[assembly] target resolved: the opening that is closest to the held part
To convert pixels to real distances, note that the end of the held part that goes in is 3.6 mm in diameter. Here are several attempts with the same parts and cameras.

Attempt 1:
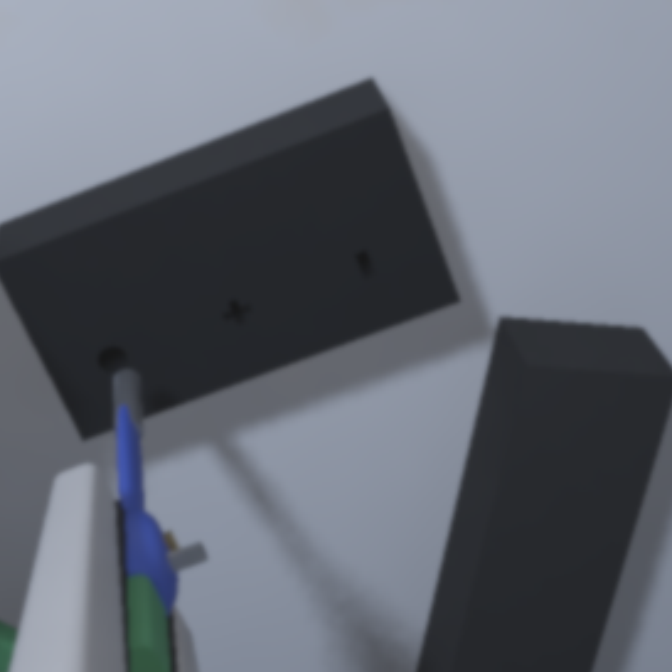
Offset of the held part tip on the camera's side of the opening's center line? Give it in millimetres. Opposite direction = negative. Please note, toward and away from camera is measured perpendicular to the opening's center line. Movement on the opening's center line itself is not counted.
0.9

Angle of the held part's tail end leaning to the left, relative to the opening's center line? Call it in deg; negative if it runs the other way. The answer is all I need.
0

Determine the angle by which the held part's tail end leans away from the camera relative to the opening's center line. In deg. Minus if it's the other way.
0

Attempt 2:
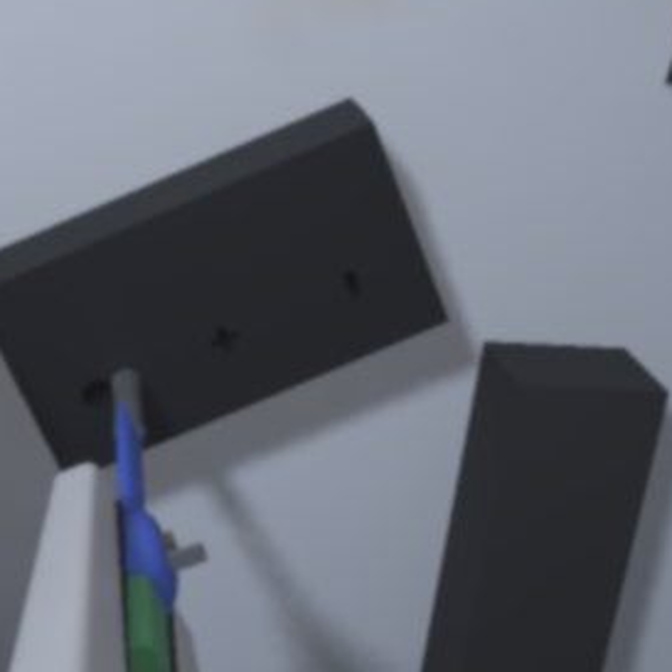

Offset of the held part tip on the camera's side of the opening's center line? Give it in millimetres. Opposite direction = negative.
1.4

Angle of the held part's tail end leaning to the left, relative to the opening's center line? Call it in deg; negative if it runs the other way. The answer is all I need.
4

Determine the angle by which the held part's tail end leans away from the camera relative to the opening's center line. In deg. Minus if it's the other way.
4

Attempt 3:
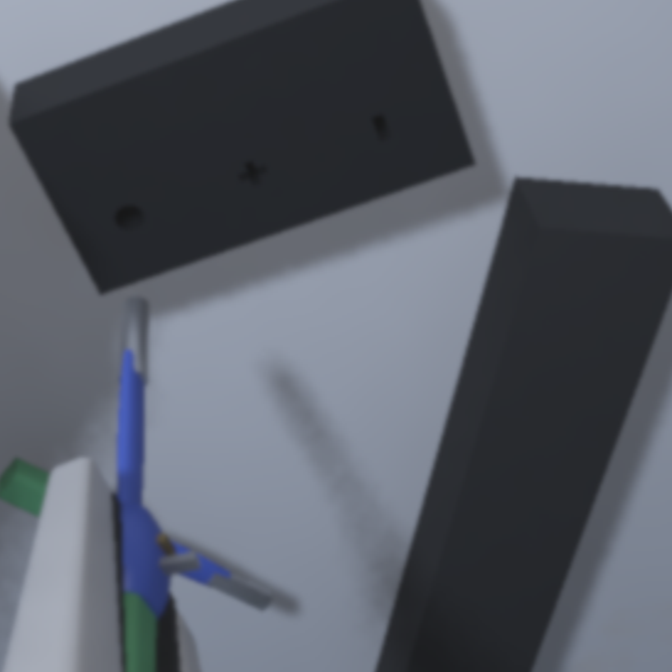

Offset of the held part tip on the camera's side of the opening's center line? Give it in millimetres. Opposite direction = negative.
-0.9

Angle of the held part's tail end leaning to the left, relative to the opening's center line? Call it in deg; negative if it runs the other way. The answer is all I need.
2

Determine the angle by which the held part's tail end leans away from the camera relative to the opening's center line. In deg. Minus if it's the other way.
11

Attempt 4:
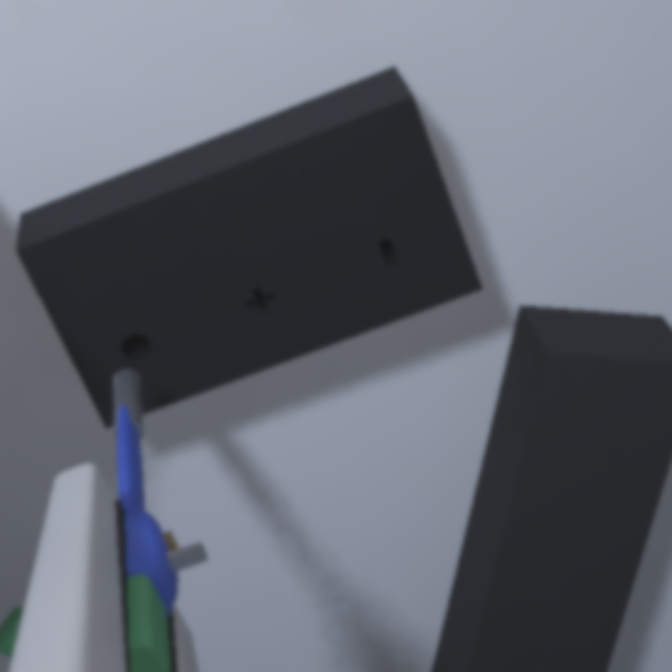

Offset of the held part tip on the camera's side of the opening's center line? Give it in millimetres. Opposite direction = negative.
-0.1

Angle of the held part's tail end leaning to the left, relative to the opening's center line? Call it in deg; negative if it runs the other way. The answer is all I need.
0

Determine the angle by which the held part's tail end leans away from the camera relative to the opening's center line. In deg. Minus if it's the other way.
0
